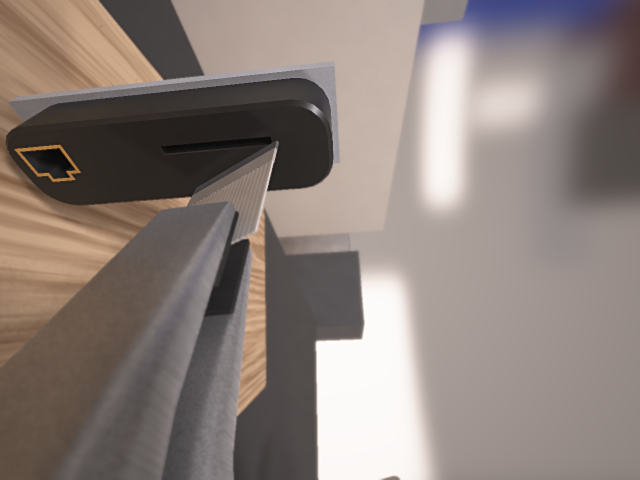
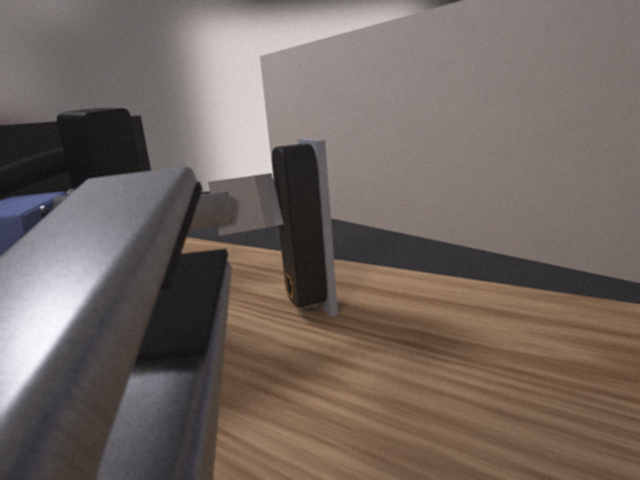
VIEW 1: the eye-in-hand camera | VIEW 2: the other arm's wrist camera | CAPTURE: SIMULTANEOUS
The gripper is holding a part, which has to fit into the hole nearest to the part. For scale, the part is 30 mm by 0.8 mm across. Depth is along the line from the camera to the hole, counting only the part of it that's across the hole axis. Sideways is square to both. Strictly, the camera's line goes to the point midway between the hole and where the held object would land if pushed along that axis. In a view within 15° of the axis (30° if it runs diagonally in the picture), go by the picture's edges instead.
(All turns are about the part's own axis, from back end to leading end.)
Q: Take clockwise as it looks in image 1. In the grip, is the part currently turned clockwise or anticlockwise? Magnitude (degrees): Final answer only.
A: anticlockwise, 23°

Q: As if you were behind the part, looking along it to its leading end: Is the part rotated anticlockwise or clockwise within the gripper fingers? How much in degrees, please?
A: anticlockwise, 23°
